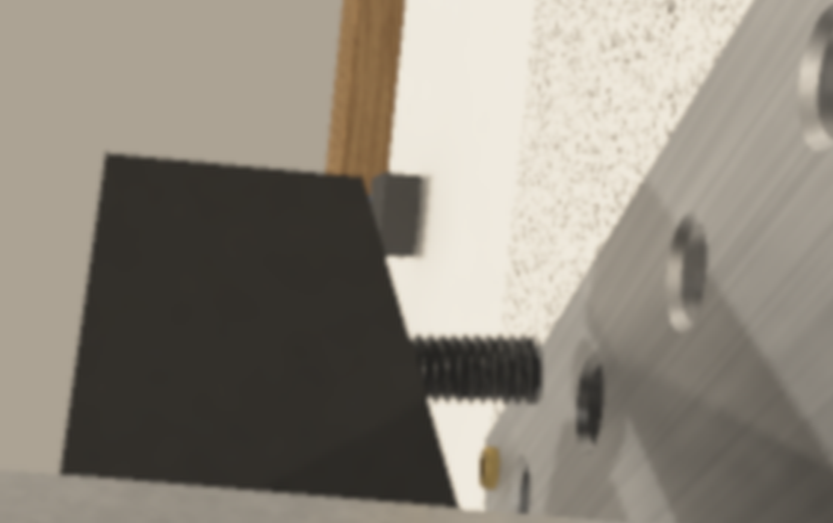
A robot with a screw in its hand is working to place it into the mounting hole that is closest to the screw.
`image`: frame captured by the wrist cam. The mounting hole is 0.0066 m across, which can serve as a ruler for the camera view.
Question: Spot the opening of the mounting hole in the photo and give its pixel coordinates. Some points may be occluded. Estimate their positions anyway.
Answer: (589, 403)
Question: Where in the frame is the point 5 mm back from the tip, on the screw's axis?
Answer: (476, 369)
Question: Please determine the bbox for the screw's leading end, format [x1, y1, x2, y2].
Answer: [530, 334, 544, 405]
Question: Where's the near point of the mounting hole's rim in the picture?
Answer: (600, 405)
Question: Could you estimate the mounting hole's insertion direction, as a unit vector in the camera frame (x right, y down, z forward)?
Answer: [0.99, 0.10, 0.01]
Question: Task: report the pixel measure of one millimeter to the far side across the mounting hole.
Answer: 3.4
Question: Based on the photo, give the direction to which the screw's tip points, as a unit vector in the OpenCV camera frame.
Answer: [1.00, 0.01, -0.03]
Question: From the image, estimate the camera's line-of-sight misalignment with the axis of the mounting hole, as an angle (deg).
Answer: 75°
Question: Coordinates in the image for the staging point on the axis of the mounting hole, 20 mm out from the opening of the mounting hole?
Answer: (338, 377)
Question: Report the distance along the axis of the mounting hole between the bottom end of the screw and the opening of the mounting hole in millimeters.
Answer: 3.3 mm
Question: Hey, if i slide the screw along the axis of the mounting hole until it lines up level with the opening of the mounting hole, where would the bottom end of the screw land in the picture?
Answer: (577, 373)
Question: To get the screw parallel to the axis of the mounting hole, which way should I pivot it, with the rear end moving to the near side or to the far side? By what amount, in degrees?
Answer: Near side, 2°
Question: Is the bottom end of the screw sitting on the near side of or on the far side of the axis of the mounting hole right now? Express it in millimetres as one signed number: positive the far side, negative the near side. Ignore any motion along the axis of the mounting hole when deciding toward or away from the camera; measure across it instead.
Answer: 4.4
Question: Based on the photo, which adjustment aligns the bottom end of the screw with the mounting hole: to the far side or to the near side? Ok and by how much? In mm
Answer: Near side, 4.4 mm
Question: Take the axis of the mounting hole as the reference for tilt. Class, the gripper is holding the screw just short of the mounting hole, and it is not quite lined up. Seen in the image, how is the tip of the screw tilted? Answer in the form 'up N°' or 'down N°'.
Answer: up 5°
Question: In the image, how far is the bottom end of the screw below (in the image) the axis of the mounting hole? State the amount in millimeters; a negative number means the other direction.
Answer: -2.3
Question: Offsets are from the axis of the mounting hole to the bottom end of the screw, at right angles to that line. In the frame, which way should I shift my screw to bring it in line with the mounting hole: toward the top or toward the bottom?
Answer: bottom
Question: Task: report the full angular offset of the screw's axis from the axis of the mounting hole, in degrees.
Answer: 6°
